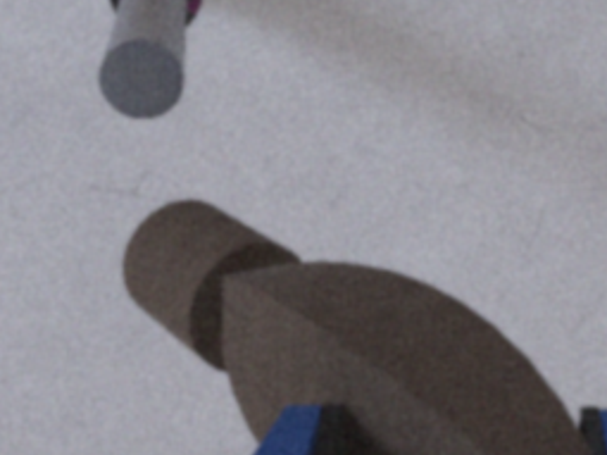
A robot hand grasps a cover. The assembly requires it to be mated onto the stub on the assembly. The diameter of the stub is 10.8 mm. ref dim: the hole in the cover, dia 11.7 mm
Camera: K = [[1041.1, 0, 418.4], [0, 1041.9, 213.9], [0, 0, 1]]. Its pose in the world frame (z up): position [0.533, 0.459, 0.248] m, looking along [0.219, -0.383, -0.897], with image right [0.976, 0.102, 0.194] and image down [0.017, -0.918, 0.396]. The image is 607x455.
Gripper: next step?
Tilt the cover's tail end 26 degrees to the left and 7 degrees further from the camera, pivoting on its leading end. Move the cover 7 mm to the left and 23 mm nearer to the camera. Then slide it straight on.
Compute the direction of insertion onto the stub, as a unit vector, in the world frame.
[0.00, 0.00, -1.00]
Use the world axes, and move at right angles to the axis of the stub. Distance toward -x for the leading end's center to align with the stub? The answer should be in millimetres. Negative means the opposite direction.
5
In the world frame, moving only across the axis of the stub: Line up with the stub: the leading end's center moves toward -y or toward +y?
+y
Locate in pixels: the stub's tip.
x=141, y=80
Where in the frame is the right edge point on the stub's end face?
x=184, y=84
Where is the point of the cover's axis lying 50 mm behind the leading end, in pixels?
x=399, y=411
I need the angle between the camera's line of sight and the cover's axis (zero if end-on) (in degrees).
32 degrees
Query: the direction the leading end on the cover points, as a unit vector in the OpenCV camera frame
[-0.61, -0.28, 0.74]
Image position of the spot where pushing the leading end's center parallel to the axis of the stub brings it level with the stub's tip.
x=181, y=245
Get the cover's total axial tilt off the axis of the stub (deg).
27 degrees
